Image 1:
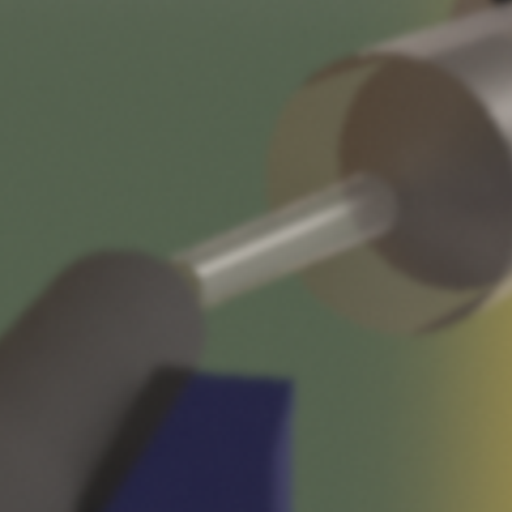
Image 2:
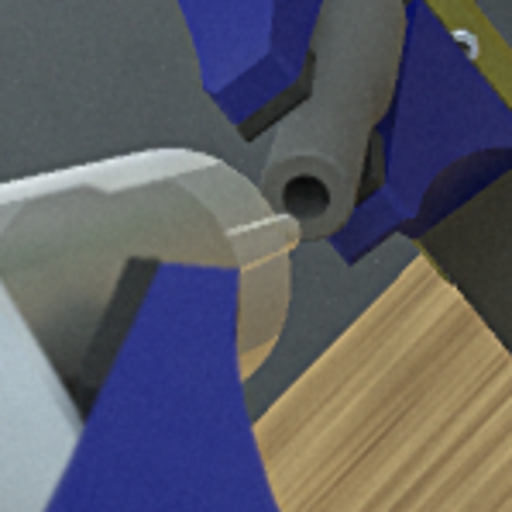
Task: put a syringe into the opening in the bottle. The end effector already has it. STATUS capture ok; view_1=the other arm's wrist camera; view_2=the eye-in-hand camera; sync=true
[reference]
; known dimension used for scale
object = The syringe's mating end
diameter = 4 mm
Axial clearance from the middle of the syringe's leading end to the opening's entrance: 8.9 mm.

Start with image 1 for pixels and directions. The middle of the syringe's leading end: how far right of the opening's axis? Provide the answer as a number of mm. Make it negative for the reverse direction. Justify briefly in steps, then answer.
Tip at (179, 286), opening at (124, 326)
Gap along the axis ≈ 8.9 mm
Pushed straight in, it lands at (139, 338)
Its miss has a component of 14.9 px right
Scale that way ≈ 18.6 px/mm
Offset = 14.9 / 18.6 = 0.8 mm
Answer: 0.8
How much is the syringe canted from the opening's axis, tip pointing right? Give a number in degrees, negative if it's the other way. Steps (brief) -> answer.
Tip at (179, 286)
30 mm back along its center line: (429, 177)
If it were straight, that would be at (284, 150)
The difference has a component of 148.8 px right
At about 14.61 px/mm, that's 148.8 / 14.61 = 10.2 mm
Its rear end leans asin(10.2 / 30) = 20° that way, so its tip points left
Answer: -20
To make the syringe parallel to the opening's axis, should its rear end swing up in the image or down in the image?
up
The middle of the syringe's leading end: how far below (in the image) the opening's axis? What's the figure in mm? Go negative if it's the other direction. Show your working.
Tip at (179, 286), opening at (124, 326)
Gap along the axis ≈ 8.9 mm
Pushed straight in, it lands at (139, 338)
Its miss has a component of 12.2 px down in the image
Scale that way ≈ 17.78 px/mm
Offset = 12.2 / 17.78 = 0.7 mm
Answer: 0.7
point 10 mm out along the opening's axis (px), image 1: (169, 269)
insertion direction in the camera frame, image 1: [0.00, 0.19, -0.98]
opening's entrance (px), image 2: (305, 197)
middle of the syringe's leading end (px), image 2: (283, 232)
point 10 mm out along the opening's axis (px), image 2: (293, 241)
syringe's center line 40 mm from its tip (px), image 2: (86, 308)
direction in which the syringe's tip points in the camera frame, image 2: [0.26, 0.02, 0.97]
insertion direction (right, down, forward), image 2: [0.04, -0.25, 0.97]
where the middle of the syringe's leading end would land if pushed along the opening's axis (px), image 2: (294, 194)
